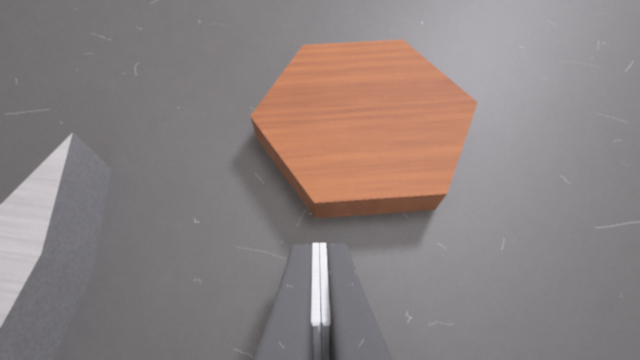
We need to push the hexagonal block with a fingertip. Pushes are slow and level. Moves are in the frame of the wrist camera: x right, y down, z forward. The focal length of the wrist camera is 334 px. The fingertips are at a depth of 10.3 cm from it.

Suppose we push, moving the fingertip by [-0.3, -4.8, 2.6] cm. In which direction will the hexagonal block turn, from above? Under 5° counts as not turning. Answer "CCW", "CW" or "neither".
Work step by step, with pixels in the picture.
The push goes from [319, 262] to [312, 121].
In the picture, it goes mostly up.
The center of mass is at [363, 120].
The push's line passes left of the center of mass.
Pushing up, left of the center of mass, turns it clockwise.
Answer: CW
